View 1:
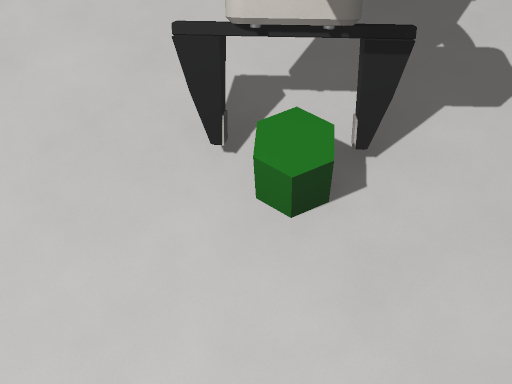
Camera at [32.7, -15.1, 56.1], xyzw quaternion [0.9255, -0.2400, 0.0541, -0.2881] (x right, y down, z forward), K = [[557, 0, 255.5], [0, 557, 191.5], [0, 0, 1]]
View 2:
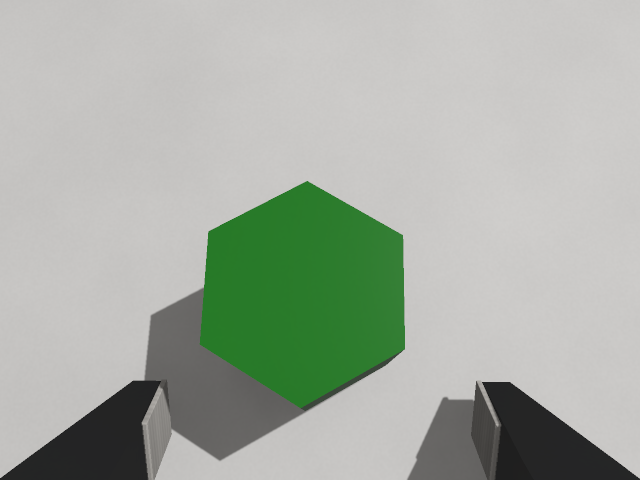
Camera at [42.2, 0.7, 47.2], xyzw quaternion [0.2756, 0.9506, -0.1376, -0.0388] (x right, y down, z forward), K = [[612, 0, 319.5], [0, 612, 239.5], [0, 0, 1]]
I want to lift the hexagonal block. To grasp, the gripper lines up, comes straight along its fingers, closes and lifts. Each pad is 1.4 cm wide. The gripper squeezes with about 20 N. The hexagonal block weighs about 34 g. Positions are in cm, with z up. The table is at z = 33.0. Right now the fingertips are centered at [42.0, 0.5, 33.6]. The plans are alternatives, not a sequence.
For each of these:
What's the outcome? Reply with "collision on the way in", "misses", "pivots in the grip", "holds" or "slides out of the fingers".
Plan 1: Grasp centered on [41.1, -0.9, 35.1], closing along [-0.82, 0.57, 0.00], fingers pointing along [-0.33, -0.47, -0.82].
holds
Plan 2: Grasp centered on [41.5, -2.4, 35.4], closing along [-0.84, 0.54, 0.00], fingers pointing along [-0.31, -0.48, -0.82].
holds
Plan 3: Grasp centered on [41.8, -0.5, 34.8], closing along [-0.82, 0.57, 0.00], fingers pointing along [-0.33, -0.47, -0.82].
holds
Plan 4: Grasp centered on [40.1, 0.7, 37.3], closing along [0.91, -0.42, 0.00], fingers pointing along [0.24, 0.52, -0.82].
misses
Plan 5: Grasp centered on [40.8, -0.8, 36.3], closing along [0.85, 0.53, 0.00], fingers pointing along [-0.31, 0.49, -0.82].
holds
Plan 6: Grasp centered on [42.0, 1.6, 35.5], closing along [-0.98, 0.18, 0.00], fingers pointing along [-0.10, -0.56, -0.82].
misses
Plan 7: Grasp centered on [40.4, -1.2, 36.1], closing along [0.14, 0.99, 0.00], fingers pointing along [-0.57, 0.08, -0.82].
holds
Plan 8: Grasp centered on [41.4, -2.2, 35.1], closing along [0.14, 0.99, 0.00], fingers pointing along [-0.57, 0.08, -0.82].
holds
